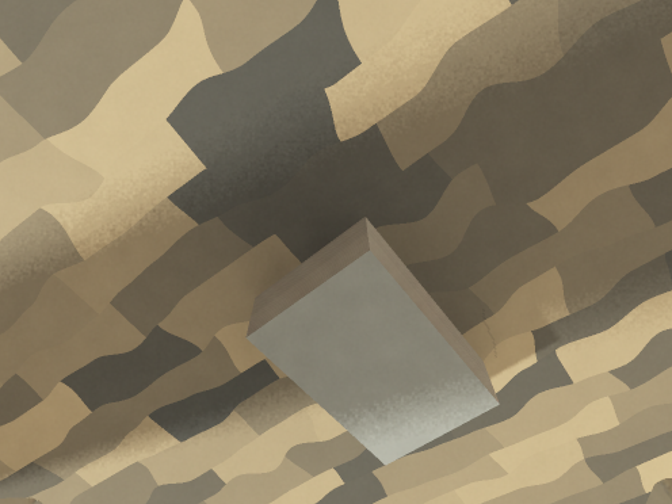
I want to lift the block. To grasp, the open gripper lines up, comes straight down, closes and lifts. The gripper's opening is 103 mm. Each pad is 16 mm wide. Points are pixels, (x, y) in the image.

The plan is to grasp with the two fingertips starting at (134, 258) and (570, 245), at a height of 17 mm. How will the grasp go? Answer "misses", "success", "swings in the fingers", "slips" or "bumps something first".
slips
